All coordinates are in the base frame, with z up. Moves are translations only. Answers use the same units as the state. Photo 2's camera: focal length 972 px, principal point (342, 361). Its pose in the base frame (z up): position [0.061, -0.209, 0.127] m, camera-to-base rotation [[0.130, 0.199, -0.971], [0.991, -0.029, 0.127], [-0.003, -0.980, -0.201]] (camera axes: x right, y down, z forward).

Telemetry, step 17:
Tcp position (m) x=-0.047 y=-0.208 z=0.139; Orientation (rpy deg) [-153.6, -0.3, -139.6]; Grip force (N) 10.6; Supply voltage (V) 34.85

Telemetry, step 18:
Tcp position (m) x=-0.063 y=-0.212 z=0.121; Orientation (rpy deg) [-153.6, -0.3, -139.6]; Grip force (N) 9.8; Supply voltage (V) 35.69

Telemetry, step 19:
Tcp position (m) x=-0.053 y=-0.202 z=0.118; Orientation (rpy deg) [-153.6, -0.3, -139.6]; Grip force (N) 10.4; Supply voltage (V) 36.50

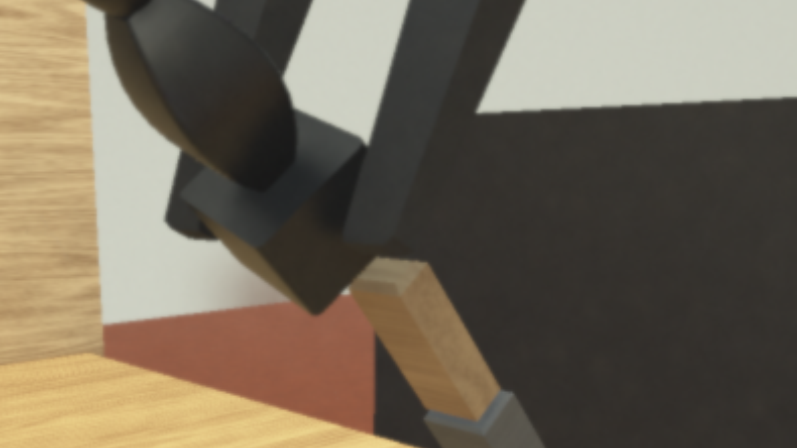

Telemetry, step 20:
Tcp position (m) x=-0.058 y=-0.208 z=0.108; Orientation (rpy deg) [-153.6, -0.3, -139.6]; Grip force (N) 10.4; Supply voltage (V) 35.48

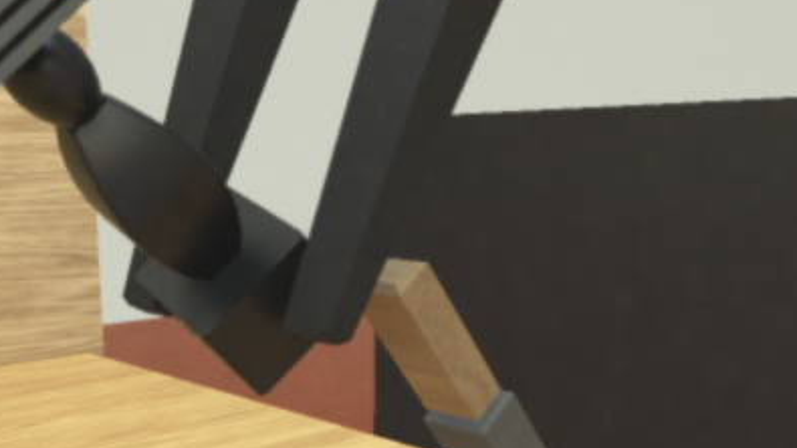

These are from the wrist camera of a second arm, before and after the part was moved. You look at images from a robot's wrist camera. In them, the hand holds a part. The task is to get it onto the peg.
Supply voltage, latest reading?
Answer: 35.48 V
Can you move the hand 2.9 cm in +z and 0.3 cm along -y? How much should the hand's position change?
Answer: x=0.000 y=-0.003 z=0.029
